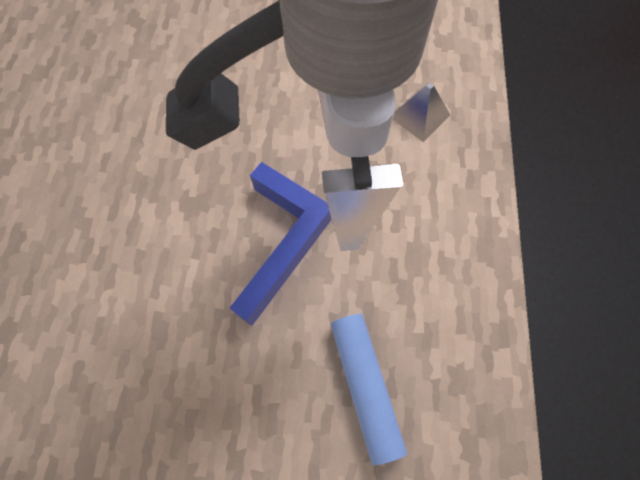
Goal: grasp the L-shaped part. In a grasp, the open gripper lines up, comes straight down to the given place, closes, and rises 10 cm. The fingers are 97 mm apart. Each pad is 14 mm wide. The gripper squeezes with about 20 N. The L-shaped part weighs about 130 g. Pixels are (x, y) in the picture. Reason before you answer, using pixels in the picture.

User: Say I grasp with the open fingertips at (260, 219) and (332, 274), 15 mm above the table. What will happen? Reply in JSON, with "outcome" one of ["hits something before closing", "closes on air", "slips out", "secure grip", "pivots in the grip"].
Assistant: Way in: clear.
The fingers overlap it by 19 mm from their tips.
Width at the pads: 21 mm
Once gripped, the pads press on it head-on.
Weight: about 130 g
Center of mass: (284, 236), 15 mm horizontally from the middle of where it's gripped
The pads can hold that.
Answer: {"outcome": "secure grip"}
